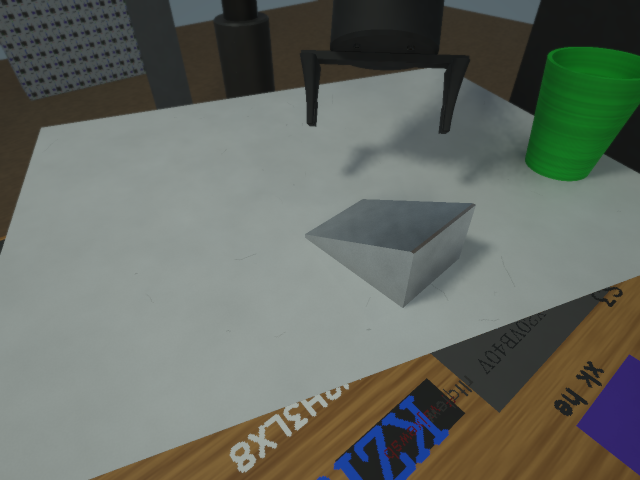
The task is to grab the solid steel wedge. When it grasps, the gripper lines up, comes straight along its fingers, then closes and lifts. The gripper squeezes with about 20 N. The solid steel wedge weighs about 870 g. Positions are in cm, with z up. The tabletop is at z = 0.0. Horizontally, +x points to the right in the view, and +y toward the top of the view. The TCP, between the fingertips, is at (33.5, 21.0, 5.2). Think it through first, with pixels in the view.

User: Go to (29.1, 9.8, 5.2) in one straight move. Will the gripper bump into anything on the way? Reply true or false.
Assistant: Path of the gripper's tip: (376, 129) to (309, 235)
Height above the table: 5.2 cm to 5.2 cm
Nothing is in the way.
Answer: false
